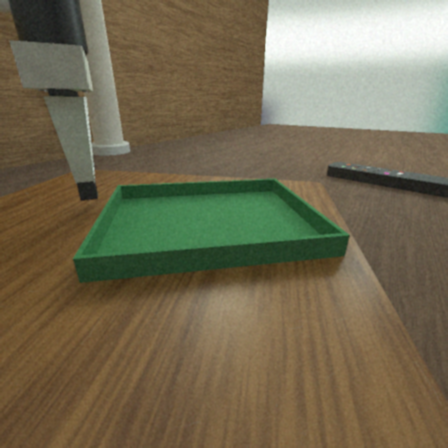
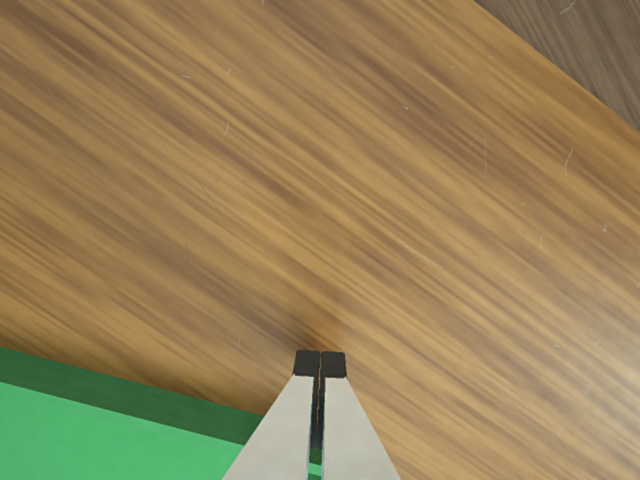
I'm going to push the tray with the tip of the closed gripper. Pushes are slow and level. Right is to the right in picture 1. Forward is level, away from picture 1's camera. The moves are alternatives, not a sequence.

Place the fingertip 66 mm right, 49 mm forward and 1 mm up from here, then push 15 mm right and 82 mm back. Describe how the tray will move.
It slides, and turns counterclockwise by about 20° (seen from above).

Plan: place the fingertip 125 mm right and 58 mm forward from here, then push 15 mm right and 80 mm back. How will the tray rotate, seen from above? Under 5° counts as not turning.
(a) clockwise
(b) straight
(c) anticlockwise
b

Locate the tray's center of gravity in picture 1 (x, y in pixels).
(209, 218)

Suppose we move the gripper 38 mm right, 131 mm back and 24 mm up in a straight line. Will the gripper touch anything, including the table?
No.

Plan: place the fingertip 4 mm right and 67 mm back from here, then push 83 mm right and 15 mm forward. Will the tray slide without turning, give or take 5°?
Yes

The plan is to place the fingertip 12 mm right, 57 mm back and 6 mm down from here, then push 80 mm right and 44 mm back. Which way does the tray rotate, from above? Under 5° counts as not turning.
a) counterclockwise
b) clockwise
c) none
a

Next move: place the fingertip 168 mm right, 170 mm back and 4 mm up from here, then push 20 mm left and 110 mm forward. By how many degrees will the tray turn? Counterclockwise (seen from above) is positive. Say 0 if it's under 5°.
0

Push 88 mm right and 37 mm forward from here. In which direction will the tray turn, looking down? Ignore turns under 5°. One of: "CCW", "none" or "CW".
CW
